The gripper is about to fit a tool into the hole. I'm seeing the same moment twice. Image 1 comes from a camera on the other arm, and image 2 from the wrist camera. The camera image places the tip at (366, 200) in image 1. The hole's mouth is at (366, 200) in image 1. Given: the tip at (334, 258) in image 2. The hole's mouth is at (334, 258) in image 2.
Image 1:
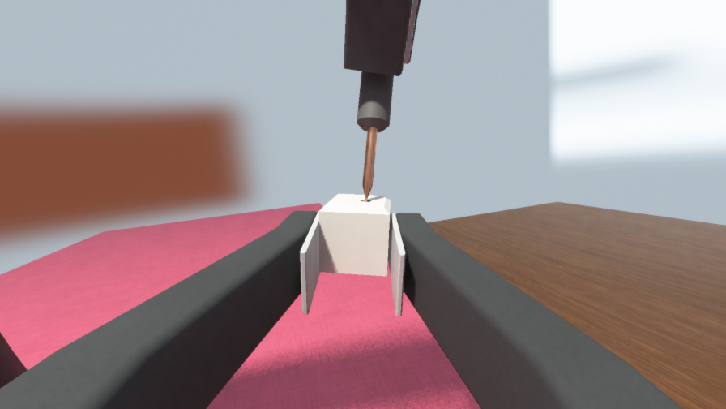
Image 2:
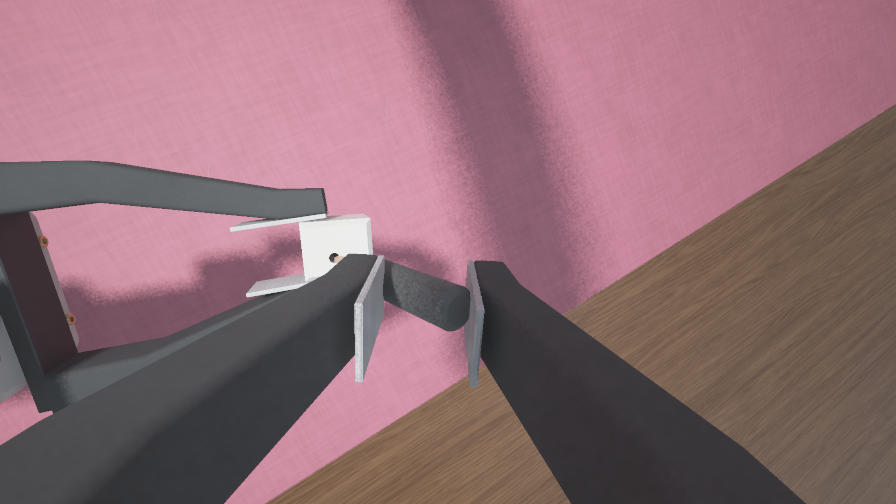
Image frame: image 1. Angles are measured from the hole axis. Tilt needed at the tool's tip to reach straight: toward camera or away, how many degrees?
Away, 18.5°
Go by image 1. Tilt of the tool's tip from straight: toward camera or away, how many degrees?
Toward, 18.5°
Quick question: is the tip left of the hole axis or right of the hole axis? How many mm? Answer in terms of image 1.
Left, 0.1 mm
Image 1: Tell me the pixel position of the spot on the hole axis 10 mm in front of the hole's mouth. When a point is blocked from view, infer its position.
(367, 173)
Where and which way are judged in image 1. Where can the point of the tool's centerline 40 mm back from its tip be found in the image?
(375, 95)
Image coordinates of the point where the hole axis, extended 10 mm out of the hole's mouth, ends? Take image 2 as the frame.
(336, 262)
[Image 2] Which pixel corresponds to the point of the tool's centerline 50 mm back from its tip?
(400, 285)
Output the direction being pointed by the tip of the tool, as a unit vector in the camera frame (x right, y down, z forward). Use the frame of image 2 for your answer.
[-0.62, -0.17, 0.77]
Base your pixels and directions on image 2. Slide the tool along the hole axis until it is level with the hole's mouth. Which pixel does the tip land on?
(334, 257)
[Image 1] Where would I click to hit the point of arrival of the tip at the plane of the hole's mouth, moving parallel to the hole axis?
(366, 201)
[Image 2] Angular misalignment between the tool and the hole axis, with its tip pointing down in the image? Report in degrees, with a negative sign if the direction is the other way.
-1.2
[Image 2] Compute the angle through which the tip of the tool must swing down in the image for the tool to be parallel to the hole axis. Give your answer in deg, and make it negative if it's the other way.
1.2
